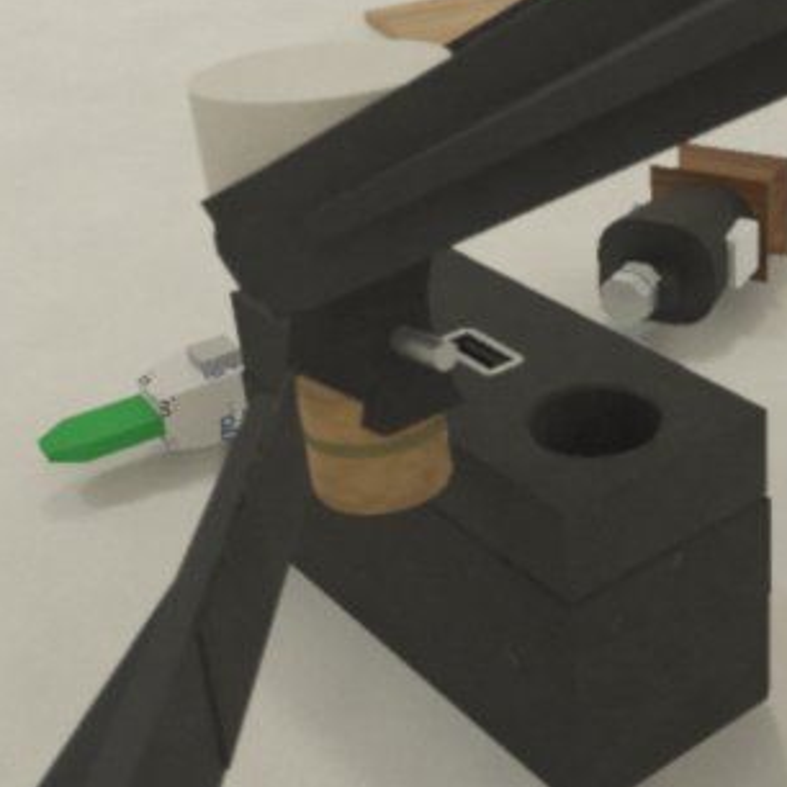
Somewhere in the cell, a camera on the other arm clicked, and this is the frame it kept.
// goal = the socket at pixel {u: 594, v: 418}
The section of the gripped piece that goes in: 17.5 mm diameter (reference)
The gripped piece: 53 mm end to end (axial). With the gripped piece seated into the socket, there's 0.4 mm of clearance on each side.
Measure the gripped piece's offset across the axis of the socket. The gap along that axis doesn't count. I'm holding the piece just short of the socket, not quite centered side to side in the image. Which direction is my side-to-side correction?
Rightward.
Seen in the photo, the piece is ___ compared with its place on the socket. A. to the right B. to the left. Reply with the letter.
B
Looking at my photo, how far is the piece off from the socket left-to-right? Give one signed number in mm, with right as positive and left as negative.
-28.3 mm
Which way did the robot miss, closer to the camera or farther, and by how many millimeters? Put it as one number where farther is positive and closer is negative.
-11.7 mm
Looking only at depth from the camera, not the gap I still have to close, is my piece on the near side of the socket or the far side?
It's on the near side.
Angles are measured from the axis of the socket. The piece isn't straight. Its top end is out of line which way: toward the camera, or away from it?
away
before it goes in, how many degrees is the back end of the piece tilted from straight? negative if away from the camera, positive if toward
-5°
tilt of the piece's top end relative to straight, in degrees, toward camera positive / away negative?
-5°
